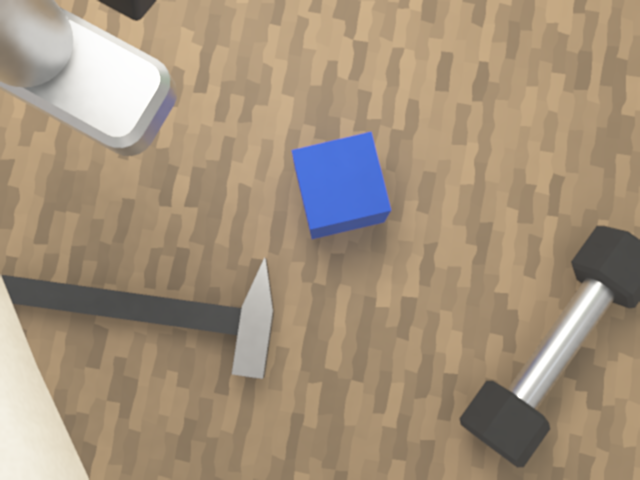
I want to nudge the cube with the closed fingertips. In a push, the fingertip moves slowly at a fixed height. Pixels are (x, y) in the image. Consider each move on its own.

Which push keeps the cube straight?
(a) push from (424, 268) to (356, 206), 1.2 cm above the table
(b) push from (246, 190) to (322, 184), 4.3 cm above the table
(b)
